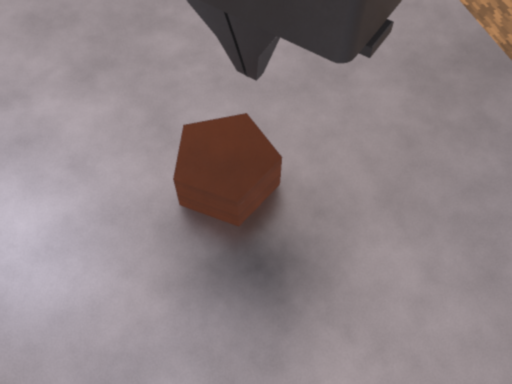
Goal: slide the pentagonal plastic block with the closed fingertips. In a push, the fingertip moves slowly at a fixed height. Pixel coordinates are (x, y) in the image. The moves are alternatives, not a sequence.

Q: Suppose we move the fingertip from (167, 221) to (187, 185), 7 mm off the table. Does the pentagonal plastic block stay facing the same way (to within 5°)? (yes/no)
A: no

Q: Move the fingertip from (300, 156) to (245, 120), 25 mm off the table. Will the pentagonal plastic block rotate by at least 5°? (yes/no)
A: yes

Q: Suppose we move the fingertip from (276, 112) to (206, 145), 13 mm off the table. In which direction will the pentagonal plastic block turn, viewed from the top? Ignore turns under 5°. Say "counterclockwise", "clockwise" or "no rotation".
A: counterclockwise

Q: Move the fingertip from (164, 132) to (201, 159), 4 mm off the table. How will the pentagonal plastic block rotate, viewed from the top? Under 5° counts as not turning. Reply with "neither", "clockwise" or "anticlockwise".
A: neither

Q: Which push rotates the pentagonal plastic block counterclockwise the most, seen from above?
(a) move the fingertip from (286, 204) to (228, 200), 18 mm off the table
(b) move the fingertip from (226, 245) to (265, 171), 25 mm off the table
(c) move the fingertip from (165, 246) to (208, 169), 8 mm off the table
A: (b)

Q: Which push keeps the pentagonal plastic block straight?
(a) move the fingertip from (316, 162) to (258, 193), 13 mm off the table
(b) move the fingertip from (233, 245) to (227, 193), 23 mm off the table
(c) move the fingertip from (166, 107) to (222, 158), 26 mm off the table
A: (b)
